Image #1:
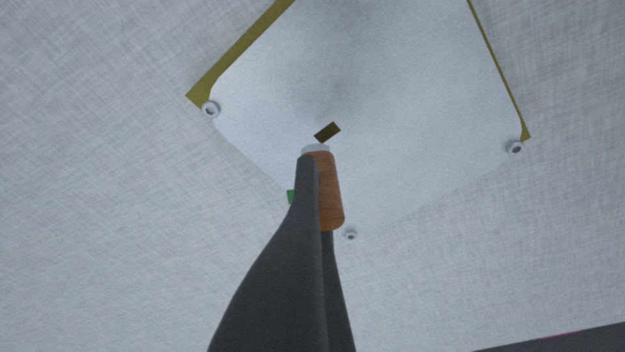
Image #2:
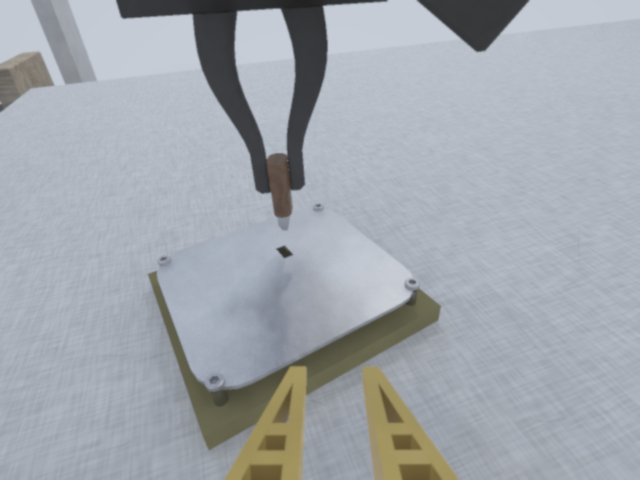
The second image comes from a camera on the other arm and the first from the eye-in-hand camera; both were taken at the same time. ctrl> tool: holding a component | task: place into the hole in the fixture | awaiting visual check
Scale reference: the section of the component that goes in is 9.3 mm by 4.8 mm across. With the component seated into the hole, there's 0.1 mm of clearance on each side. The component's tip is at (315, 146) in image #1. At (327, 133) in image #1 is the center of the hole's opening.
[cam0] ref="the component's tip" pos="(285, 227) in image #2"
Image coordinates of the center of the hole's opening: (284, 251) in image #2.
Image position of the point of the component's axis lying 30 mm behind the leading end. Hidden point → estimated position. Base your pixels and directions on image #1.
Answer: (320, 205)
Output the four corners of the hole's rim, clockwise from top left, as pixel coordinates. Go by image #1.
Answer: (313, 135), (333, 120), (341, 130), (321, 144)
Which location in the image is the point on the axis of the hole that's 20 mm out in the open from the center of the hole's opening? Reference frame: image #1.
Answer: (329, 163)
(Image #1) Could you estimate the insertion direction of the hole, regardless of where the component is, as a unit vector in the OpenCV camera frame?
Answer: [0.01, -0.60, 0.80]
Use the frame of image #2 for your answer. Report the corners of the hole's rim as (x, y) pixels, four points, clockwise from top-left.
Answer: (275, 248), (284, 245), (293, 254), (284, 258)
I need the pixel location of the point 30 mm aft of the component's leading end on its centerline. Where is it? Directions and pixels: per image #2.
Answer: (278, 170)
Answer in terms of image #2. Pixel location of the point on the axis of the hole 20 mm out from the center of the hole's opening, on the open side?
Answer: (279, 216)
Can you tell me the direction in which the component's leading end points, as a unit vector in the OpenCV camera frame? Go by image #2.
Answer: [0.05, 0.80, 0.60]
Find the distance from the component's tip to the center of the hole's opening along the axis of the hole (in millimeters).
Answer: 11.1 mm
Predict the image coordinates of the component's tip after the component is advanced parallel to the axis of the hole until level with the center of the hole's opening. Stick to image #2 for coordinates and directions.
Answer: (288, 246)
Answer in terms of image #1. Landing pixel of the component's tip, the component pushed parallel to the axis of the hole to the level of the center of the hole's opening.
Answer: (315, 131)
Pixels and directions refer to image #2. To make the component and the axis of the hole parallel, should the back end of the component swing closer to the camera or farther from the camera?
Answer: Farther
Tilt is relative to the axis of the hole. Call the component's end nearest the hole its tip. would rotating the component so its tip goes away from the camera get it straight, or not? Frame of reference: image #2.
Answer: no
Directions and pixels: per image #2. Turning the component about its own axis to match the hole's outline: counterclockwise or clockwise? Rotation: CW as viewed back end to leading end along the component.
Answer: Counterclockwise
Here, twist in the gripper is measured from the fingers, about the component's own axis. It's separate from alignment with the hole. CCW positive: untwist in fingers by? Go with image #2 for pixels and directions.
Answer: +9.9°
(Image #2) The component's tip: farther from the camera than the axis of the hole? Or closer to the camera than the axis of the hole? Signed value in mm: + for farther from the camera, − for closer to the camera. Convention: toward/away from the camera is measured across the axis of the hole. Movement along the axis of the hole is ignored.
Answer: 4.0
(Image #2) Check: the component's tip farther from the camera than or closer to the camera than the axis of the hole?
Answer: Farther
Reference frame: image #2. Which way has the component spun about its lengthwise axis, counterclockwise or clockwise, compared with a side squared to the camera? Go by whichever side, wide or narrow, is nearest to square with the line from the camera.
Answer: Clockwise
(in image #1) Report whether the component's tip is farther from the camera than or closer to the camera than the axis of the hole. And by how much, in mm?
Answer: Closer, 0.9 mm
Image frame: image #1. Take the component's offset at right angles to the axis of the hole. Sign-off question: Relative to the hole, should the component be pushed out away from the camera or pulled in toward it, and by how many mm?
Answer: Out away from the camera, 0.9 mm
